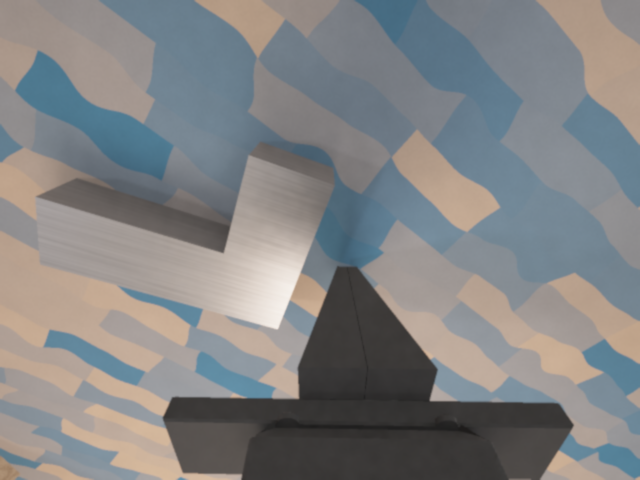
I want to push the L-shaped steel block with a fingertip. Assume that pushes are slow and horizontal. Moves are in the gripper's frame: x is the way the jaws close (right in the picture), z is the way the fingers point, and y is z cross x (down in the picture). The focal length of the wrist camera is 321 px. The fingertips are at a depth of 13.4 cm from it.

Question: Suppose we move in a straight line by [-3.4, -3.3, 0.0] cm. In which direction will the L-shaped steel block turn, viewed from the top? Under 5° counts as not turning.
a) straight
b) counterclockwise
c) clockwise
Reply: b
